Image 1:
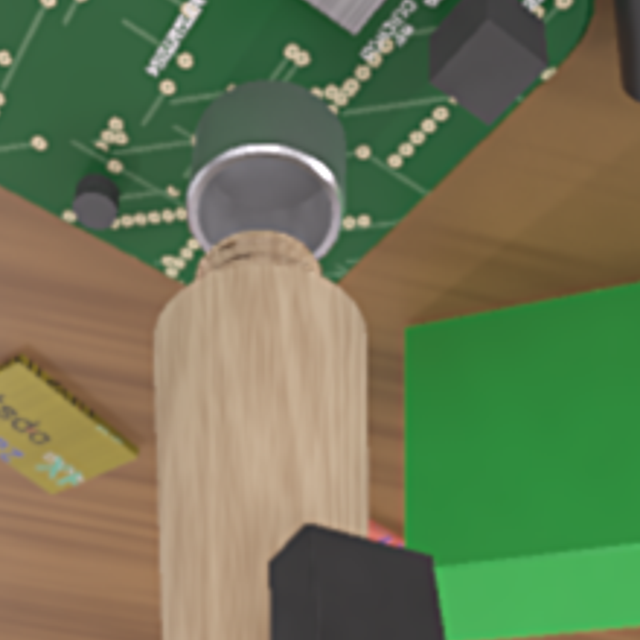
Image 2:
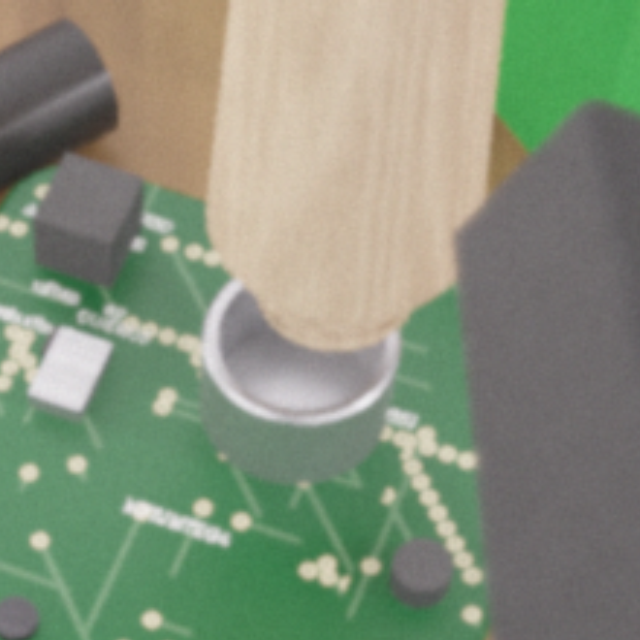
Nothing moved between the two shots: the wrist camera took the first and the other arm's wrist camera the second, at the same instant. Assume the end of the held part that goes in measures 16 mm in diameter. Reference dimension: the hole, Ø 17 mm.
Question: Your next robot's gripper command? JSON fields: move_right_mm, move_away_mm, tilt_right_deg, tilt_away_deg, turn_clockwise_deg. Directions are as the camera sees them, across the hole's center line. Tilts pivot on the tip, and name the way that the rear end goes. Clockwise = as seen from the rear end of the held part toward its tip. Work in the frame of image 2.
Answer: {"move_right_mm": -2.7, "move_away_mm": -0.6, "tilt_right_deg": 1, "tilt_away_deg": -4, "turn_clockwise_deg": 0}
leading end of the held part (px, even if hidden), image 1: (258, 277)
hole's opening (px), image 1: (264, 217)
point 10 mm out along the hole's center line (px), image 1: (260, 276)
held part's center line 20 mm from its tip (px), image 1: (260, 406)
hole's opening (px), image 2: (301, 336)
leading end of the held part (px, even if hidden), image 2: (335, 290)
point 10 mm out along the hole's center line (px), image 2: (308, 276)
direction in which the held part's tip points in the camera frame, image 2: [0.04, 0.47, 0.88]
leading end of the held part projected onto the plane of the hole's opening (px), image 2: (329, 334)
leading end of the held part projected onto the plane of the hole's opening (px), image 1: (261, 234)
